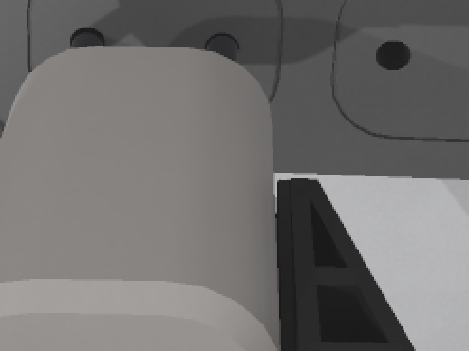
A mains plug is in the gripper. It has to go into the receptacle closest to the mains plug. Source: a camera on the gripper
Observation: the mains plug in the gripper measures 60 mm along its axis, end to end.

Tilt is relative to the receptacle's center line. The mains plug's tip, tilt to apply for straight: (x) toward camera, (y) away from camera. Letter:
x
